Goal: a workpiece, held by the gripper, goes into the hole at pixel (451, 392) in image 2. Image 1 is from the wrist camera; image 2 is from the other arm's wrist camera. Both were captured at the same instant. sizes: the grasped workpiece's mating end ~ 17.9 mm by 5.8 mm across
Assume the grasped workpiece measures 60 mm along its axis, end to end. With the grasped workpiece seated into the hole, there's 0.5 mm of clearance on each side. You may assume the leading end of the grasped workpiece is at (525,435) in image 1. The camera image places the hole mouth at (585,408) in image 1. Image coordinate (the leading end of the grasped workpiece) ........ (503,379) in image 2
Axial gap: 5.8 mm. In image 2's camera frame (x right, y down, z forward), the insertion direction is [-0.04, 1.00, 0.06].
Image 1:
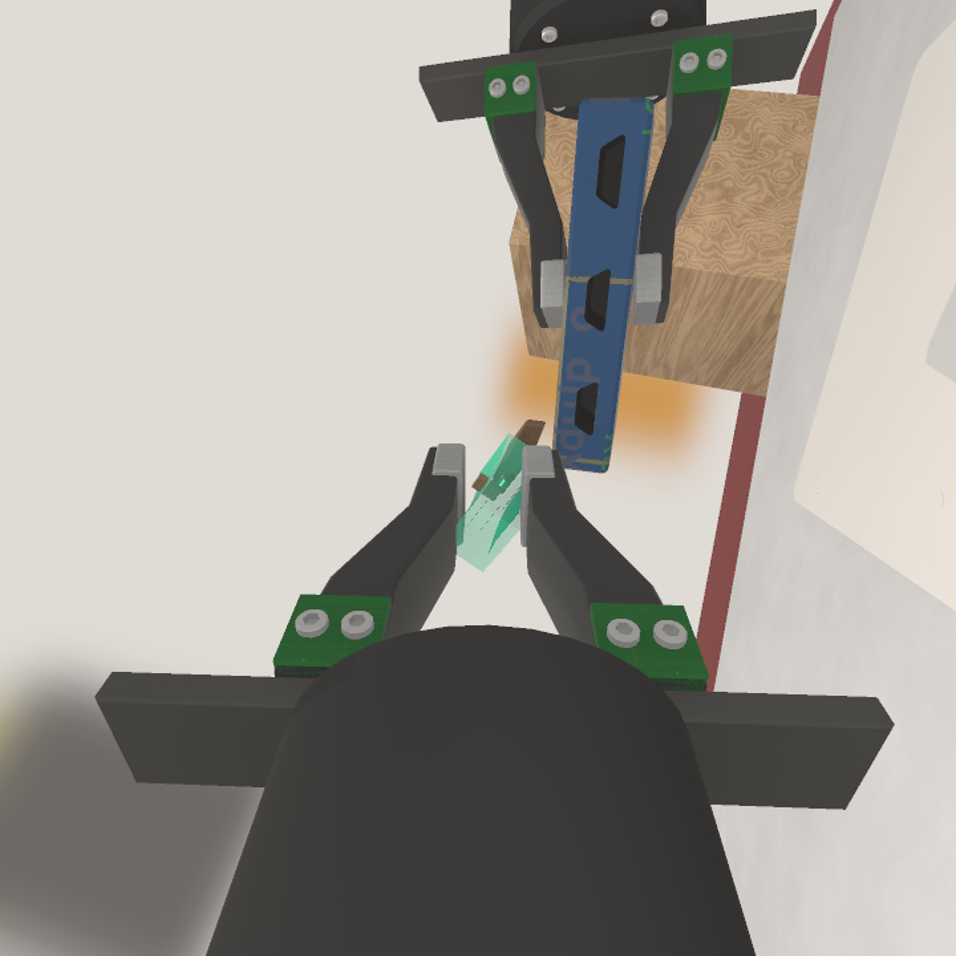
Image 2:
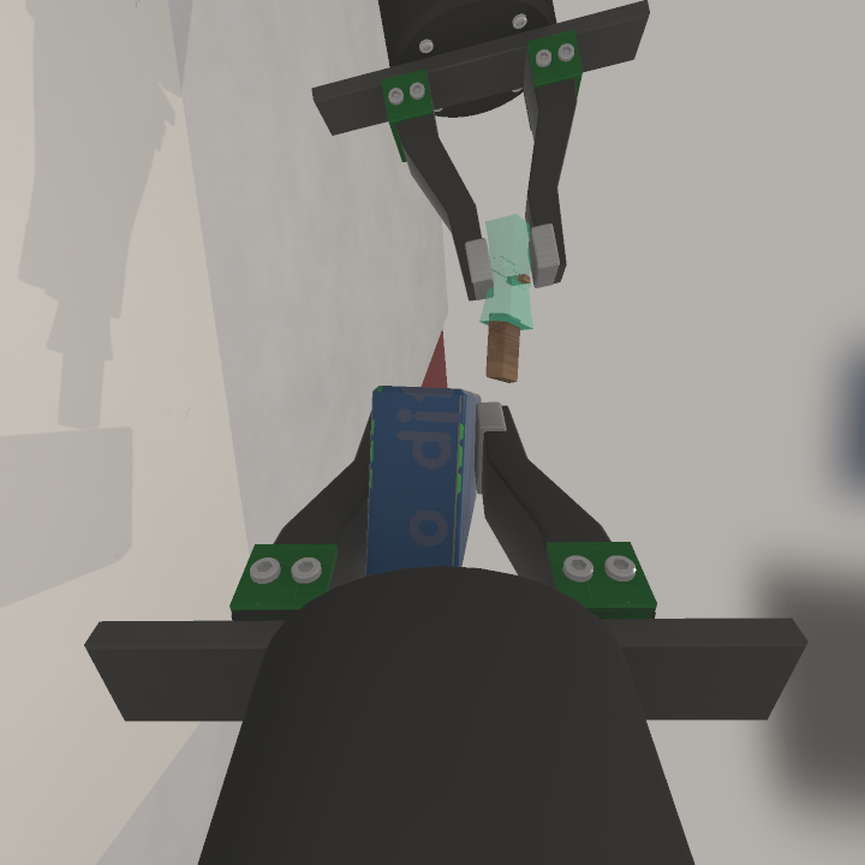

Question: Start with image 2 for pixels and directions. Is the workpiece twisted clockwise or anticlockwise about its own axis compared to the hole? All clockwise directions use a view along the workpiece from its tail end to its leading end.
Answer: clockwise
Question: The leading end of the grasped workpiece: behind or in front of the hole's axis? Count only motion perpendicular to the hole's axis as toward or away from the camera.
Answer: behind
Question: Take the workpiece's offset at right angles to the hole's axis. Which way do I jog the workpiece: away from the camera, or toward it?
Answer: toward
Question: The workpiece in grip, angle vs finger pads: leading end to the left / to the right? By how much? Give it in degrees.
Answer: left, 13.4°
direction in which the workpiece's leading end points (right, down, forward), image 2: [-0.06, 1.00, -0.03]
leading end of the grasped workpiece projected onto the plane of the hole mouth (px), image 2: (503,395)
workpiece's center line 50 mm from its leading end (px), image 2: (511,251)
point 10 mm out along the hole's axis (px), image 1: (582,418)
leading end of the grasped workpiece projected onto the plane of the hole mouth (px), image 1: (528,429)
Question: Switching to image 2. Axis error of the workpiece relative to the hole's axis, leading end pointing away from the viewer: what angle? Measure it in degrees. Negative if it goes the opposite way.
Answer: -5.6
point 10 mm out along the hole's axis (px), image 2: (452,365)
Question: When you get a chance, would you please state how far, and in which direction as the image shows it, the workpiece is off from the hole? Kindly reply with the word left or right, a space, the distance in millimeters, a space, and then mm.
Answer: right 19 mm
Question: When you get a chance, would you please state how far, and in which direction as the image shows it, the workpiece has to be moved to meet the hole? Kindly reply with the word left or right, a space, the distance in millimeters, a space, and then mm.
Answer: left 19 mm
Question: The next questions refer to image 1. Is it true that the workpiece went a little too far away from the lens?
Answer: Yes
